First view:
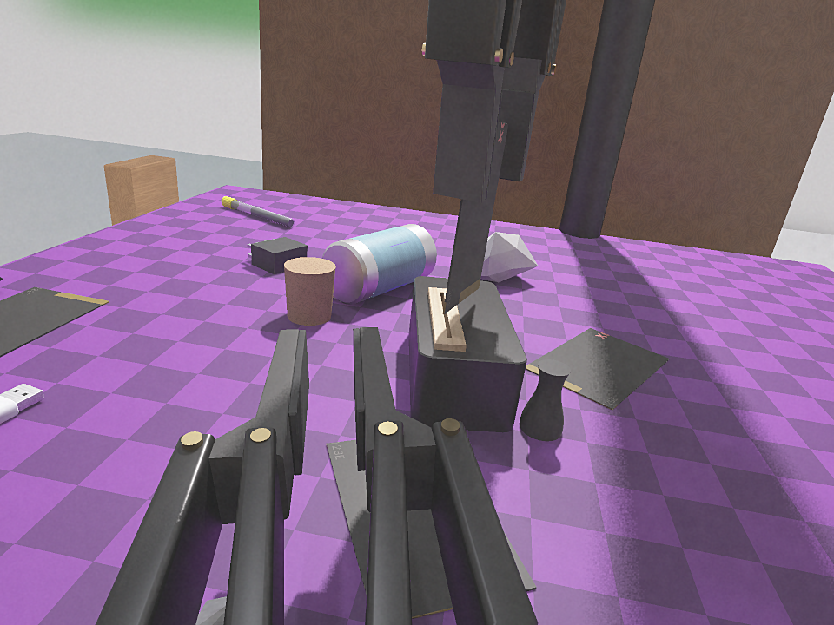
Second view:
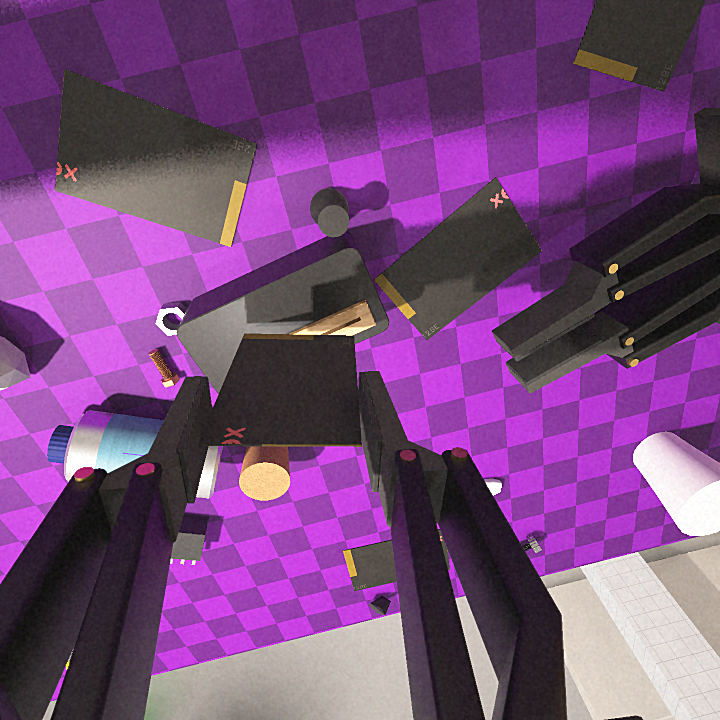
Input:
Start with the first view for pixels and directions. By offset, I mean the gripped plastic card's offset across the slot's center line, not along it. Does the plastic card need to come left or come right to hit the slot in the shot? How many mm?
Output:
Left, 7.6 mm
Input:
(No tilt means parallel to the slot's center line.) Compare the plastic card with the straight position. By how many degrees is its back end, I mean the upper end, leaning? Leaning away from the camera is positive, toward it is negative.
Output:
+5°
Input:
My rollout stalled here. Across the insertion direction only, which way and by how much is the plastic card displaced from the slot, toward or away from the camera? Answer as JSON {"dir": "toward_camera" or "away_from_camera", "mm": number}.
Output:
{"dir": "away_from_camera", "mm": 4.1}
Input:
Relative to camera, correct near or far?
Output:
Near
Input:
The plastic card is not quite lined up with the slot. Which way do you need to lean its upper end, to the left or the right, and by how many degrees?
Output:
To the left, 2°
